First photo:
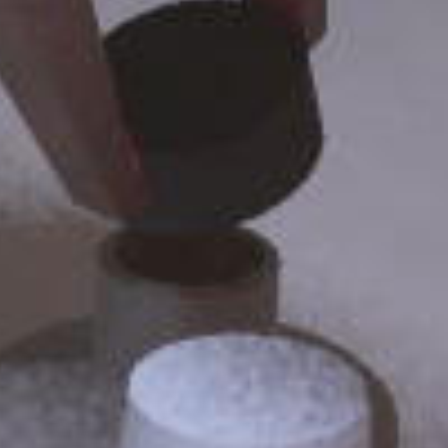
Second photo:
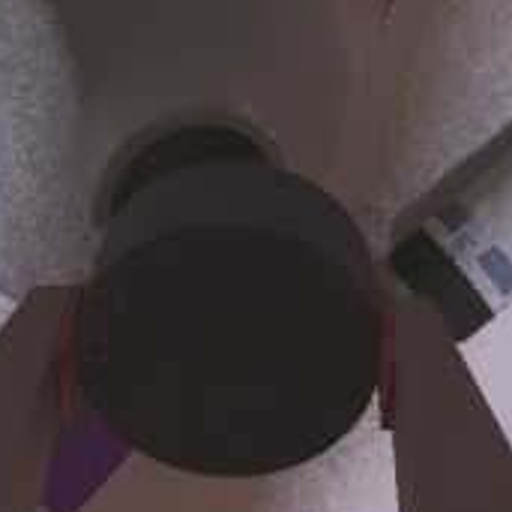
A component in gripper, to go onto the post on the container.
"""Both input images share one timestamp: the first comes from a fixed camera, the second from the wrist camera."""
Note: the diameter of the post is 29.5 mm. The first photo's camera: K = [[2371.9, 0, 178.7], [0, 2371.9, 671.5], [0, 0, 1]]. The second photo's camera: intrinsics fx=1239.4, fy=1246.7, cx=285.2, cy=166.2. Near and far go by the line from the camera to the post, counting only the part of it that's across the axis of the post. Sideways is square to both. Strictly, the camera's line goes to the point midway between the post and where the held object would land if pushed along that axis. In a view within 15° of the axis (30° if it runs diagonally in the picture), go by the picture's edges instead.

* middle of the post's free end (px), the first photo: (188, 253)
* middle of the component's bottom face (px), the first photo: (207, 155)
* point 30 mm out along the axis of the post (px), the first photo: (196, 70)
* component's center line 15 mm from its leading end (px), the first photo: (187, 77)
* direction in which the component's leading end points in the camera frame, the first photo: [0.21, 0.61, 0.76]
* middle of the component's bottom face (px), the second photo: (235, 284)
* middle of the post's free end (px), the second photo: (195, 204)
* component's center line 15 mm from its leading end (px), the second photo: (228, 353)
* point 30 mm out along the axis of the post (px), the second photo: (268, 318)
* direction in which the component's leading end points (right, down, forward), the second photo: [0.02, -0.45, 0.89]
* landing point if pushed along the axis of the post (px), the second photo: (196, 223)
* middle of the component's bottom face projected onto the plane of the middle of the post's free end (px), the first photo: (203, 258)
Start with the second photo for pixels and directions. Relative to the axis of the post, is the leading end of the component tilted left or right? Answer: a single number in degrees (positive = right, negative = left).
19
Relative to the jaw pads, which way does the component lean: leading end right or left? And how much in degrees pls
0 degrees
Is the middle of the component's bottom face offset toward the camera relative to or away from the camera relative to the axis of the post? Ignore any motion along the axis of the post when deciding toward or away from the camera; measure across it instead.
away
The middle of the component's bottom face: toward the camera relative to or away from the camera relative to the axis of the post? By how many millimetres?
away, 2.7 mm
